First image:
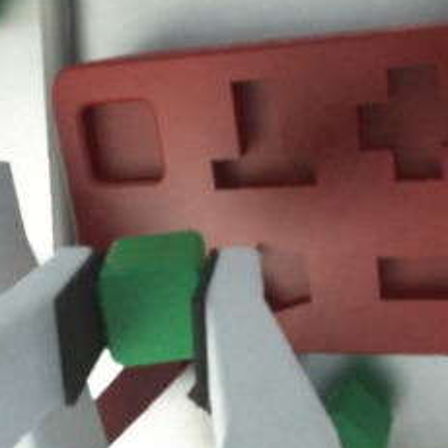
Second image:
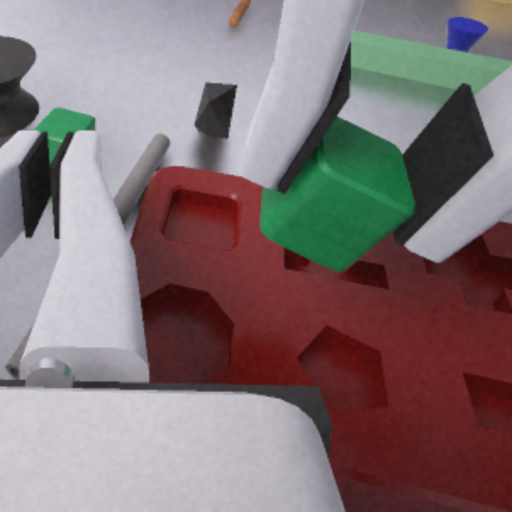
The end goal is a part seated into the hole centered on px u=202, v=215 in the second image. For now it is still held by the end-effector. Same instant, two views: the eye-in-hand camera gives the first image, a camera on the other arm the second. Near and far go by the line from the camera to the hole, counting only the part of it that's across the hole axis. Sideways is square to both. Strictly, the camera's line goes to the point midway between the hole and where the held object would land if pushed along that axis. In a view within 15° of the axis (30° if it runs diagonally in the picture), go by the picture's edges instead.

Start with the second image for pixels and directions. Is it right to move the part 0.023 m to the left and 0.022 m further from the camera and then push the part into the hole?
Not yet. Swing the part's rear end 21° to the left, pivoting on its leading end. Then make that move, and push it straight in.
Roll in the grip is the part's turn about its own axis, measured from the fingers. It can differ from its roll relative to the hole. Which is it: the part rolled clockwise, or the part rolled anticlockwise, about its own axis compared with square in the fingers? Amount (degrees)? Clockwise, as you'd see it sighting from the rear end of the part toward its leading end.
5° anticlockwise
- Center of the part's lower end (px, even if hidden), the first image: [163, 275]
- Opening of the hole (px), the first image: [120, 144]
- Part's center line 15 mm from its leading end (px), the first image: [157, 303]
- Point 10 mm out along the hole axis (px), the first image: [99, 152]
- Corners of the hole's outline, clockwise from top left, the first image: [76, 106], [150, 100], [163, 181], [91, 185]
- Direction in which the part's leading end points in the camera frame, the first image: [-0.09, -0.26, 0.96]
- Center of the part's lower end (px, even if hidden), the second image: [300, 221]
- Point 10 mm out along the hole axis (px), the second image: [205, 190]
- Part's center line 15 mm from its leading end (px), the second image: [344, 176]
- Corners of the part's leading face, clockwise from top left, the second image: [265, 175], [335, 209], [340, 274], [260, 235]
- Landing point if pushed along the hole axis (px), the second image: [275, 303]
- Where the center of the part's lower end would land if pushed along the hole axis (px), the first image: [213, 232]
